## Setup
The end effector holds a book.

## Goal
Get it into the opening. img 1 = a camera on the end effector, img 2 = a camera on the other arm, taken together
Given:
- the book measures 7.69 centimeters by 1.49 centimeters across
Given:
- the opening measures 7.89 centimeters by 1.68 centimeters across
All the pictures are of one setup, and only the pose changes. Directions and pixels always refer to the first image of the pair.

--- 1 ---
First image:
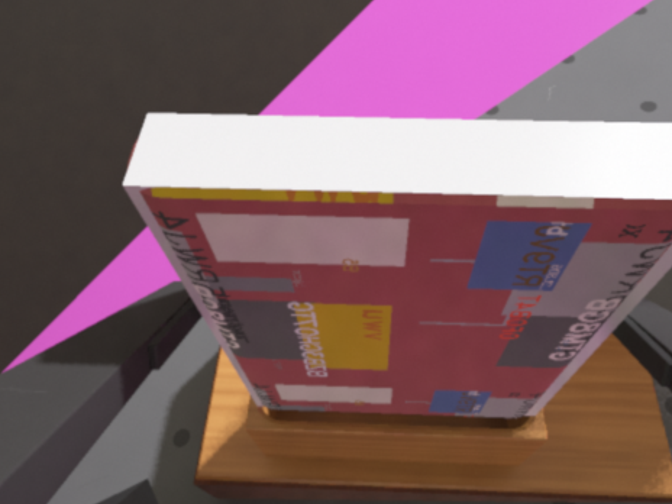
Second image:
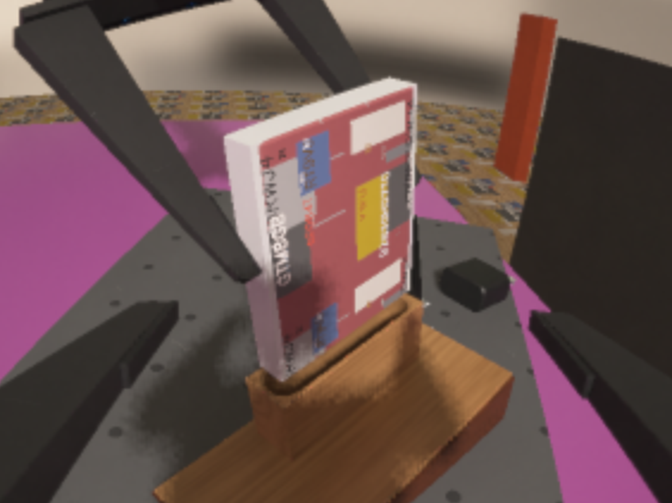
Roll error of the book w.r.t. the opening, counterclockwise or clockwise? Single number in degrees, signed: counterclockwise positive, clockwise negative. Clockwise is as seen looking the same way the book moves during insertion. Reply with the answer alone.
0

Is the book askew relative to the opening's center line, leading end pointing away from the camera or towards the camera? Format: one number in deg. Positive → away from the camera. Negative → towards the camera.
0

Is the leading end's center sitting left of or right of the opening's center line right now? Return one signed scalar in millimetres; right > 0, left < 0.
-0.8
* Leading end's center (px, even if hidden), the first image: (393, 388)
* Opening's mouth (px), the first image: (395, 394)
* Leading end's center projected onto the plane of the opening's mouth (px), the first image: (392, 395)
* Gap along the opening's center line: 6.7 mm

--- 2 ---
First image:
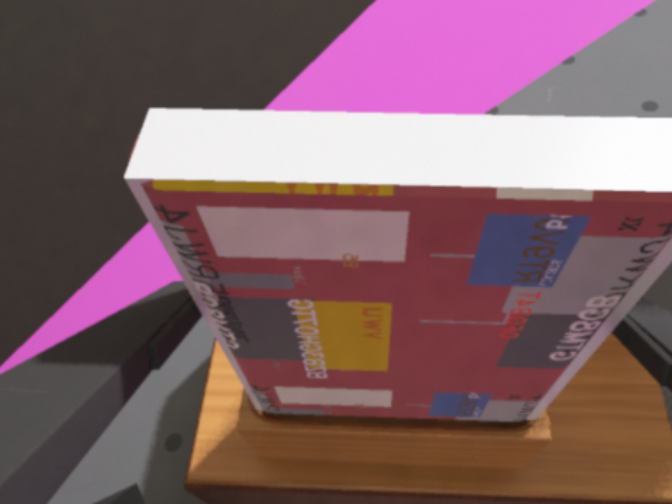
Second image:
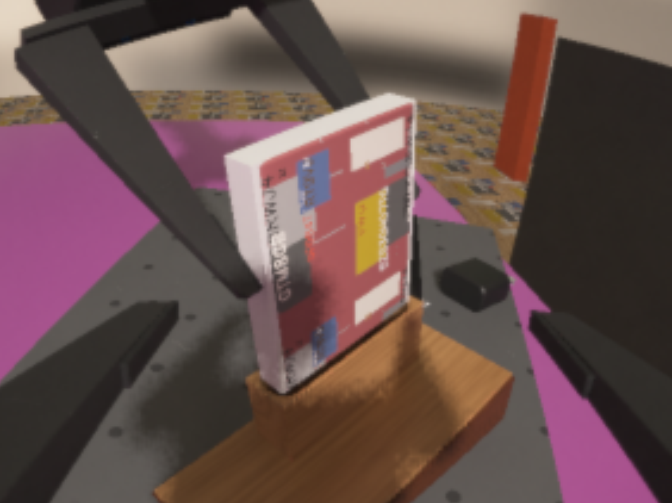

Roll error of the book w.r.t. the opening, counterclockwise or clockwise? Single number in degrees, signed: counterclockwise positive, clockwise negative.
0

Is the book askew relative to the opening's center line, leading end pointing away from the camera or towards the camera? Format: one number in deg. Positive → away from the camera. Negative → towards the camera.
0

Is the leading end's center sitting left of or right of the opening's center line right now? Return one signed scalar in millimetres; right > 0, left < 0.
0.0
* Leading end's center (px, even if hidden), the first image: (393, 392)
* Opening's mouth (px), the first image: (393, 393)
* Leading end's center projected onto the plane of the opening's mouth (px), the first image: (393, 393)
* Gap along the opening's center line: 0.9 mm

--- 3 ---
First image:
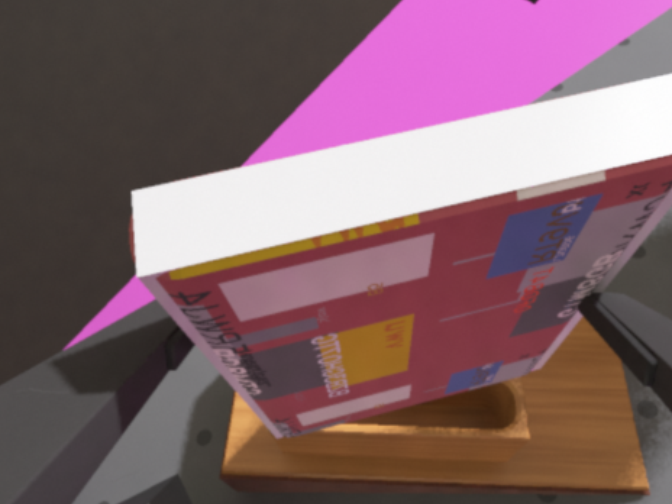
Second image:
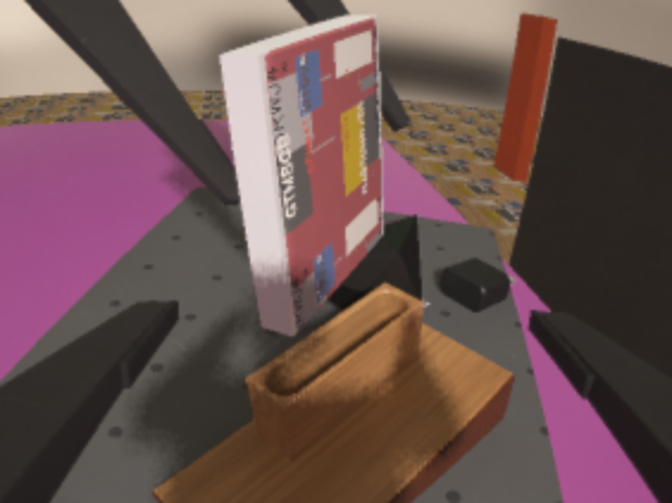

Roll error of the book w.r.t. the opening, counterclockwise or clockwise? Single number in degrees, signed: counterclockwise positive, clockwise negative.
+17

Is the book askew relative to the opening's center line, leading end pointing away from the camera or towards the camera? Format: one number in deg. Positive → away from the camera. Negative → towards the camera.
+3

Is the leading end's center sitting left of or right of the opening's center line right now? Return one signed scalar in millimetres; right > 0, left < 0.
+0.8
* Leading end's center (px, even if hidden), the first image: (403, 381)
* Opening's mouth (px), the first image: (398, 399)
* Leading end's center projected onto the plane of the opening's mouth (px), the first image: (398, 412)
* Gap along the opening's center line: 30.9 mm

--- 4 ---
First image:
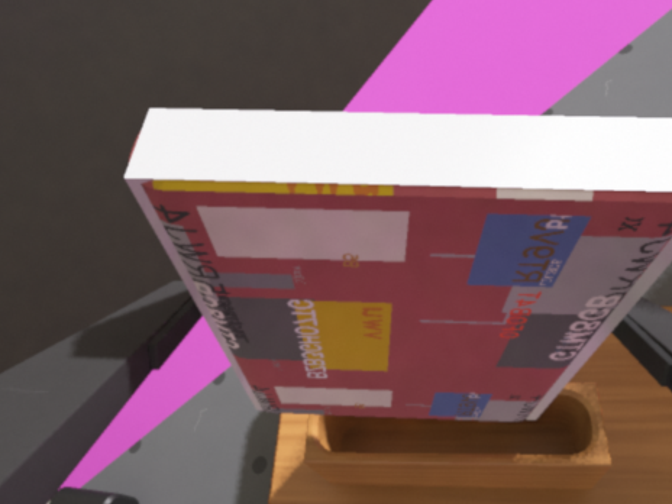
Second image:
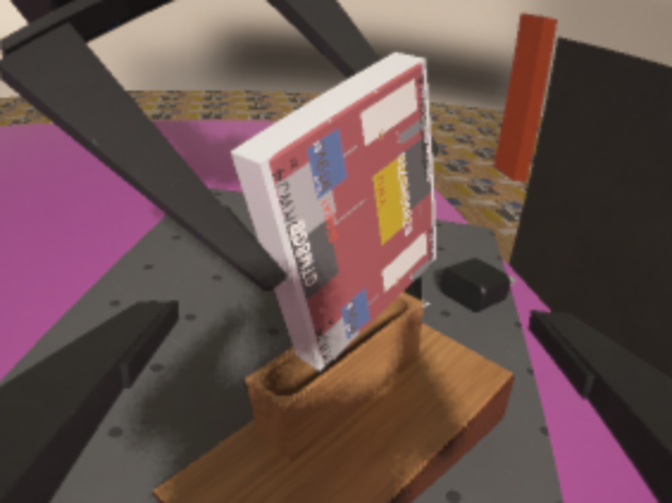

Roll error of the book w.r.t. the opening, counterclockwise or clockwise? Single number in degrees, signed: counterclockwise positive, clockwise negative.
+1

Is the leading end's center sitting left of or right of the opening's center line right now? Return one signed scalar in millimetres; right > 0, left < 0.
-11.9
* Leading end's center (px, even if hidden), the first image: (393, 392)
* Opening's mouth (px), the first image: (448, 422)
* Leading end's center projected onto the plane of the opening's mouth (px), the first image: (400, 406)
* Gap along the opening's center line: 13.1 mm

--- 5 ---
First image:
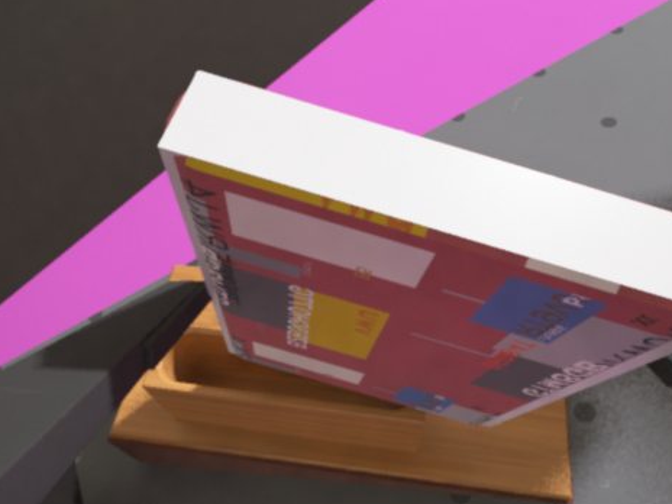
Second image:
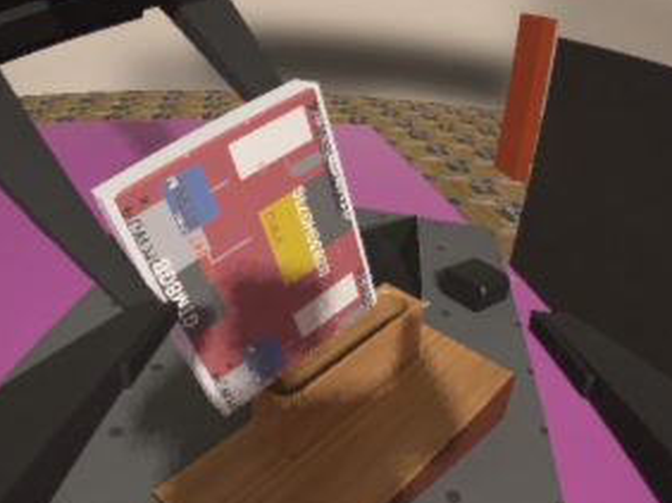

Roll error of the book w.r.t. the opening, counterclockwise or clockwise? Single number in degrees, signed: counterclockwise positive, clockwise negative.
-6

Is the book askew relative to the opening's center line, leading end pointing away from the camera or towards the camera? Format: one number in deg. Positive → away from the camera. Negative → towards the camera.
+10

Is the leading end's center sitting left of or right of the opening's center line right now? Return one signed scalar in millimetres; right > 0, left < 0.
+21.8
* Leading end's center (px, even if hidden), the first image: (363, 367)
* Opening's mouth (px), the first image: (288, 367)
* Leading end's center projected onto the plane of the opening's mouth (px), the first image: (364, 379)
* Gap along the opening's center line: 9.7 mm
